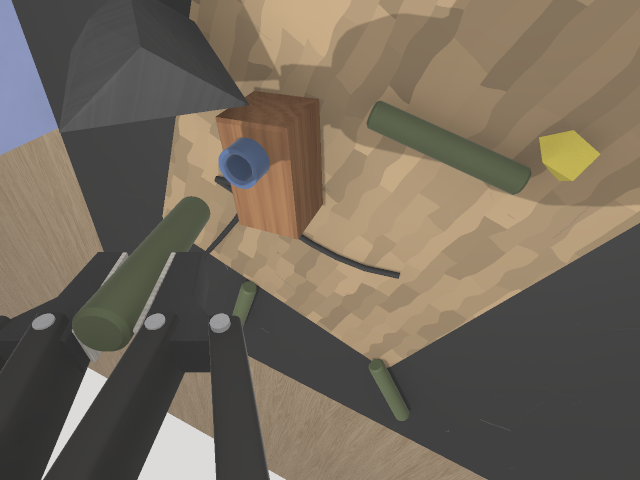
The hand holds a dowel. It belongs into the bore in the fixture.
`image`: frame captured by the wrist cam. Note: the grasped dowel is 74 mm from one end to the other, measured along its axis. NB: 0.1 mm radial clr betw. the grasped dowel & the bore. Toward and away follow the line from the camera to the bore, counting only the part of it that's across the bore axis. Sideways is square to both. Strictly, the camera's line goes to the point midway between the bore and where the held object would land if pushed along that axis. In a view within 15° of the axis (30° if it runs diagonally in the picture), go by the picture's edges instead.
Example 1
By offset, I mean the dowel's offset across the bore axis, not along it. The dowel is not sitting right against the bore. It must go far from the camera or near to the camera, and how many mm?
Near to the camera, by 4.1 mm.

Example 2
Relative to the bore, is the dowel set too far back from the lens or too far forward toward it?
Too far back from the lens, 4.1 mm.

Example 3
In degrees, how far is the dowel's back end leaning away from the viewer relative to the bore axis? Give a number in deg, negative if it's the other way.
-27

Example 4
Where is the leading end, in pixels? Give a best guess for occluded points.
(194, 210)

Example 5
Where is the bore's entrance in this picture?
(237, 169)

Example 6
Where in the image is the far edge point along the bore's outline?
(230, 176)

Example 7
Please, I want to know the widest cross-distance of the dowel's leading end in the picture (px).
27 px

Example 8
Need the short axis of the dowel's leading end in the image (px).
23 px

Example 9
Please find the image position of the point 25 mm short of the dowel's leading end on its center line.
(173, 238)

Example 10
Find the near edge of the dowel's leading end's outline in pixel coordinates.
(203, 202)

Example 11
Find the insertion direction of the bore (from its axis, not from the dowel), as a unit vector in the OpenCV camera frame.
[0.39, -0.62, 0.68]

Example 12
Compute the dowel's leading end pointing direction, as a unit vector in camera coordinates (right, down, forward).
[0.00, -0.46, 0.89]

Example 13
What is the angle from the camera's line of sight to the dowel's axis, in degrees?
29°

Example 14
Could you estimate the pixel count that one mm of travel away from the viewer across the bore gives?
1.5

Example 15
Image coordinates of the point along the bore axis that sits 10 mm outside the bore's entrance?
(224, 180)

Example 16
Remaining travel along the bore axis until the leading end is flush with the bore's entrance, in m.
0.0292 m

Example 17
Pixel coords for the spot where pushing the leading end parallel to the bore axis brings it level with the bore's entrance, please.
(234, 174)
